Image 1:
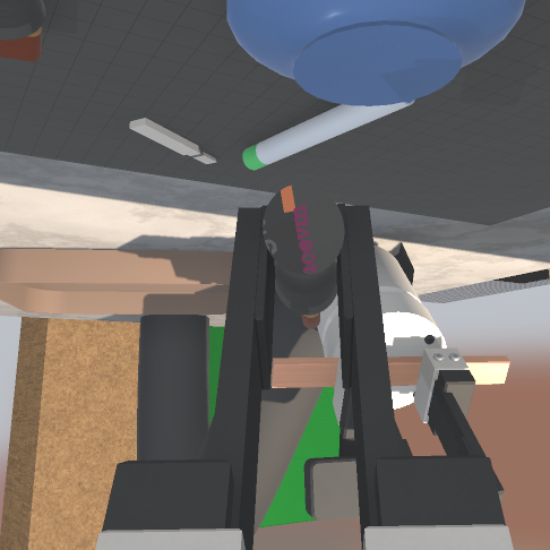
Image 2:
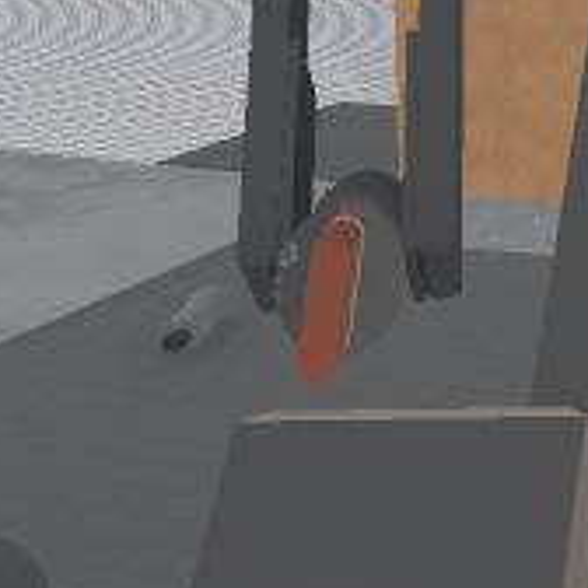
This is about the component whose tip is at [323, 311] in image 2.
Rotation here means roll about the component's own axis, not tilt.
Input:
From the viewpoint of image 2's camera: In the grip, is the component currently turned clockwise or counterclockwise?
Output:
Clockwise
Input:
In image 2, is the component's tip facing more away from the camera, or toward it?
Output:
Toward
